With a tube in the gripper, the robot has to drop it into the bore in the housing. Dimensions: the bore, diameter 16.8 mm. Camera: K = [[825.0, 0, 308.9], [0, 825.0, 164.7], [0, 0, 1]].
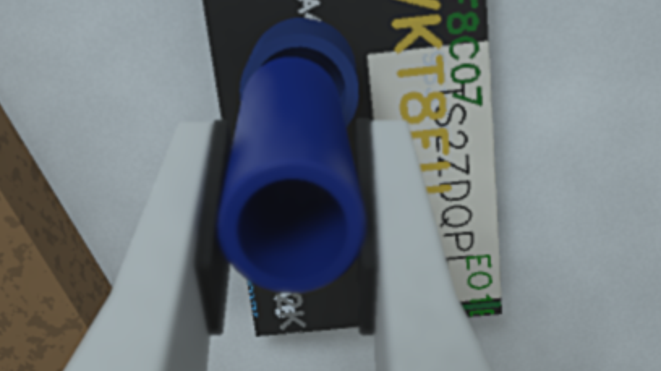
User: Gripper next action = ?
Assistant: Swing the tube's back end 2.9° left, pivoting on its leading end. Move the tube 1.0 mm right and 0.8 mm down in the image. Then slide it straight in.
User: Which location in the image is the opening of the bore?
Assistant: (299, 93)
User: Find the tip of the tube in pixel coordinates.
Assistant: (290, 104)
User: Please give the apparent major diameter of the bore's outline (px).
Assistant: 94 px
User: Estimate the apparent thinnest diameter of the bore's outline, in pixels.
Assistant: 91 px
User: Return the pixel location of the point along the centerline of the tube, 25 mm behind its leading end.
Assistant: (291, 154)
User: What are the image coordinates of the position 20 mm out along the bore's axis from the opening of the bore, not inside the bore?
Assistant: (294, 124)
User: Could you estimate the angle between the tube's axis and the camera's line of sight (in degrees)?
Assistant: 15.7°
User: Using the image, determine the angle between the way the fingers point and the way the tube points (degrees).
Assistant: 25.6°
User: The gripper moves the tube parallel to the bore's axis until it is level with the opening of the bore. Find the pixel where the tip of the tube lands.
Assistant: (293, 88)
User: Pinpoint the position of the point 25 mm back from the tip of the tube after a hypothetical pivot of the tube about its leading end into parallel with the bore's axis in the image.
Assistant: (282, 151)
